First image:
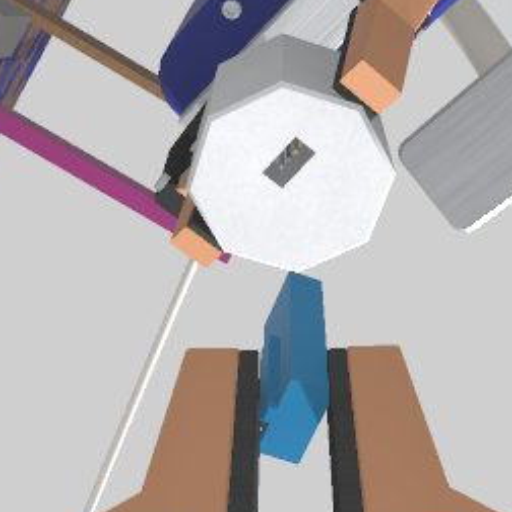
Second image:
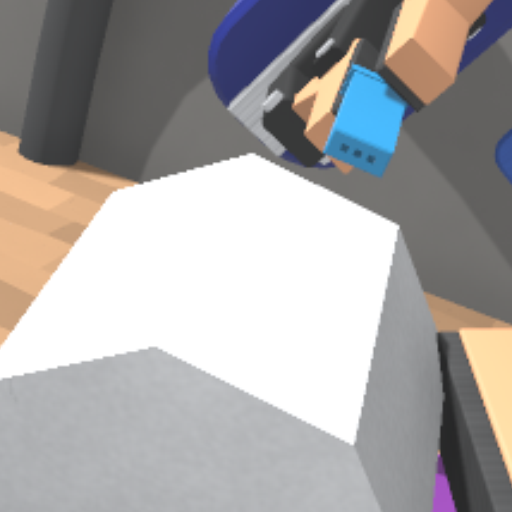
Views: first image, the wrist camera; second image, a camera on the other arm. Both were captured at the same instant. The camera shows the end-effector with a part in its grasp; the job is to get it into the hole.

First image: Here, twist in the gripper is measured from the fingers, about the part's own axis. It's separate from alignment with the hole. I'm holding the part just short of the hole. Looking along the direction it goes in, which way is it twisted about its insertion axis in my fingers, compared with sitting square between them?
Clockwise
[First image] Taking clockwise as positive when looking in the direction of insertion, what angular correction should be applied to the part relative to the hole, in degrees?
19°
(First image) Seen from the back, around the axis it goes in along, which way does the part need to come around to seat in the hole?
Clockwise
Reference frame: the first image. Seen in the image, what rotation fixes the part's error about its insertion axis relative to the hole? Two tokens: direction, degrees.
clockwise 19
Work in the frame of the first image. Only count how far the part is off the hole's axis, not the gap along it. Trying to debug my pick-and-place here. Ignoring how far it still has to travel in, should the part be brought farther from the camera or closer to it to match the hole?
Farther
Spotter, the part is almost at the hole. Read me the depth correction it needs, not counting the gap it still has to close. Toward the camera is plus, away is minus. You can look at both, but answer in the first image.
-2 mm
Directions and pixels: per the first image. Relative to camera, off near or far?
Near
